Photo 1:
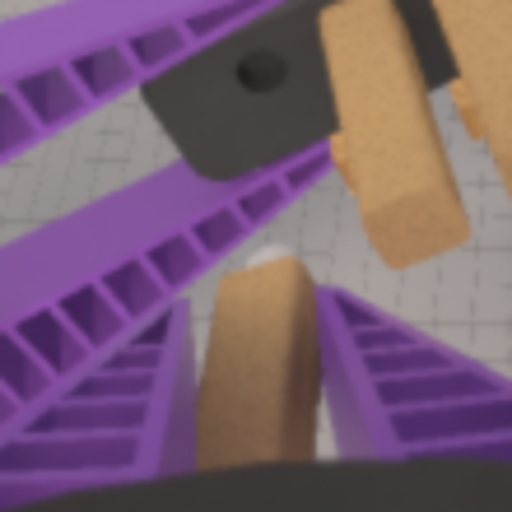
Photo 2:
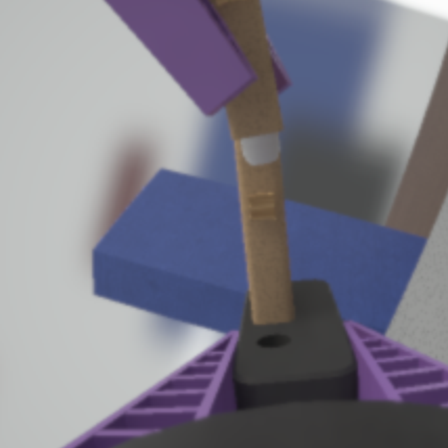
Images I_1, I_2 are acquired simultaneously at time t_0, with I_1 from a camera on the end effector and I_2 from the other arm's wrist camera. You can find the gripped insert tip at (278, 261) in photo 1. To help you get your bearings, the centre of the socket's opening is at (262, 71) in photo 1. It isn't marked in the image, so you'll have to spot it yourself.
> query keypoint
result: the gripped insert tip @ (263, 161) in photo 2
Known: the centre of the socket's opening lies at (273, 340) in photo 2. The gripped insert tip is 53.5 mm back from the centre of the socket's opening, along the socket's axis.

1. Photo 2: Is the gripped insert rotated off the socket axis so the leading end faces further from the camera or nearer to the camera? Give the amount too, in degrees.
Further, 8 degrees
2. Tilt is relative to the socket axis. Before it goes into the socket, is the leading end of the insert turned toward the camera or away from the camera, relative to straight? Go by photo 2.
away
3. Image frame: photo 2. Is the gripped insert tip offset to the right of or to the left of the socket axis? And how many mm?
Right, 2.0 mm
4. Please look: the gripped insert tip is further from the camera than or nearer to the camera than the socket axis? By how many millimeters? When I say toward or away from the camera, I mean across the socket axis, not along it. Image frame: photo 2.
Nearer, 2.1 mm
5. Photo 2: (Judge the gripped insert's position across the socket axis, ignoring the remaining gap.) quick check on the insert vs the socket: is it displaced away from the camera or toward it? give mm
toward the camera, 2.1 mm
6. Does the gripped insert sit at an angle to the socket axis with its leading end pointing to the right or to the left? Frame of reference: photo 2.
Right
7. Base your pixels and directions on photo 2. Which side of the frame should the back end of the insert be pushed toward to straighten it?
Right
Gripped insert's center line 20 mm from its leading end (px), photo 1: (266, 347)
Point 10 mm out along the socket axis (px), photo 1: (265, 99)
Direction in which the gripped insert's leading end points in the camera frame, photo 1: [0.10, -0.55, 0.83]
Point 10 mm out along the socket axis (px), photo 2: (270, 309)
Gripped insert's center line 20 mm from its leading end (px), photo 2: (250, 89)
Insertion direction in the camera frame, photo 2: [0.09, 0.97, 0.21]
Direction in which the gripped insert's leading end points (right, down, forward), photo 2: [0.18, 0.92, 0.35]
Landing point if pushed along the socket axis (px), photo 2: (280, 343)
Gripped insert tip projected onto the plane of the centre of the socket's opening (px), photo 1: (257, 83)
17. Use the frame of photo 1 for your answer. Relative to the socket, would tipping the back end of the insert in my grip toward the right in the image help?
Yes
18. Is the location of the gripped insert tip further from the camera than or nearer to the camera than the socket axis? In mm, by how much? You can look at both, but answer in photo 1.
Further, 2.7 mm
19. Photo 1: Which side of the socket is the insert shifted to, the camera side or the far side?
The far side, 2.7 mm.
